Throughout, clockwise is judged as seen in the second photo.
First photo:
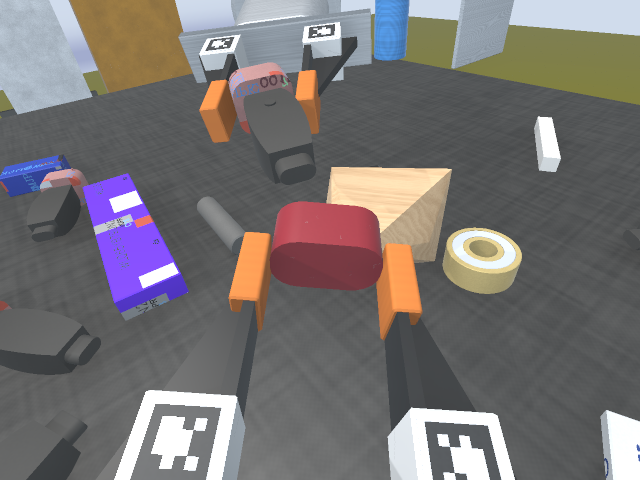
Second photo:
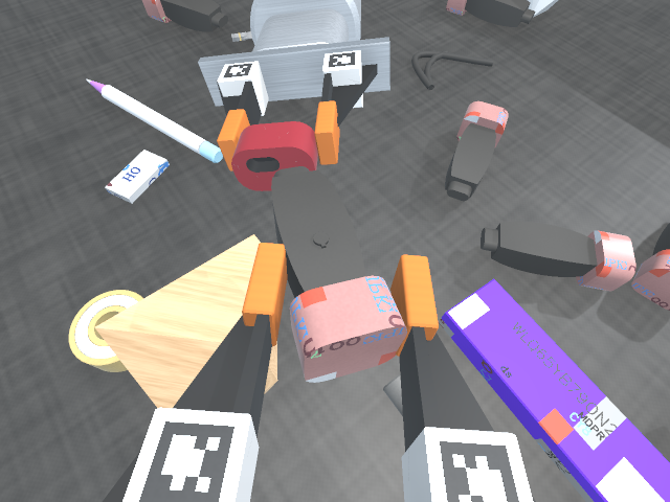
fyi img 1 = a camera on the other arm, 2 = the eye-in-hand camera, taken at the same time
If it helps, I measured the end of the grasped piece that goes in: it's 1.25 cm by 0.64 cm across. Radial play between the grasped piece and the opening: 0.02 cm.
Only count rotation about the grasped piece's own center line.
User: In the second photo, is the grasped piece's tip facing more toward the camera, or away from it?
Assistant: away
